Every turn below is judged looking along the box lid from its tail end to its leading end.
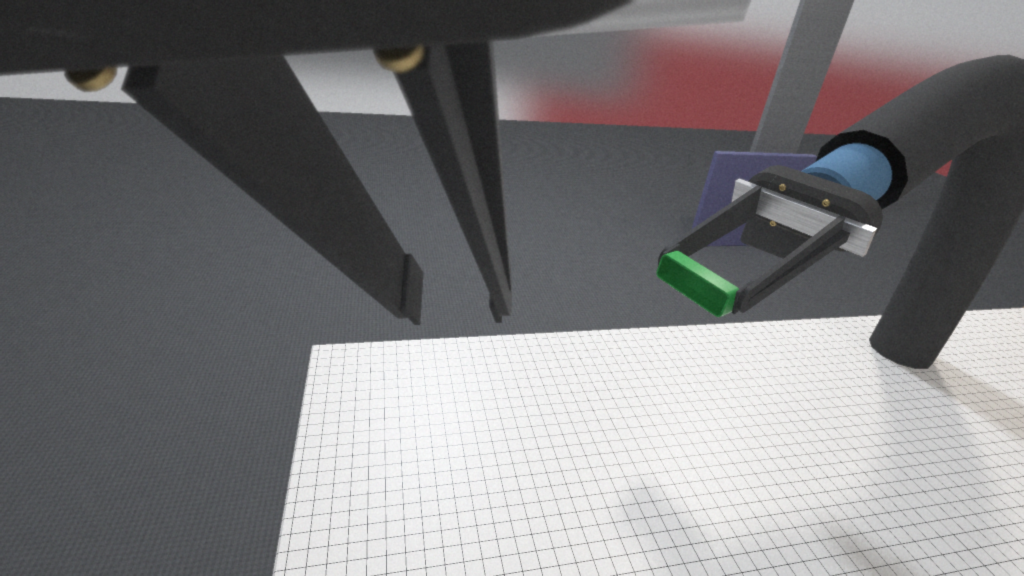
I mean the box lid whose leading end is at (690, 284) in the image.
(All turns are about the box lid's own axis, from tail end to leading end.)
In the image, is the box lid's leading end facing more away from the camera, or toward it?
Toward
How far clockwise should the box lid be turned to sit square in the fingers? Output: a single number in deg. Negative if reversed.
4.5
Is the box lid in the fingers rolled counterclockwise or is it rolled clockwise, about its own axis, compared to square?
Counterclockwise
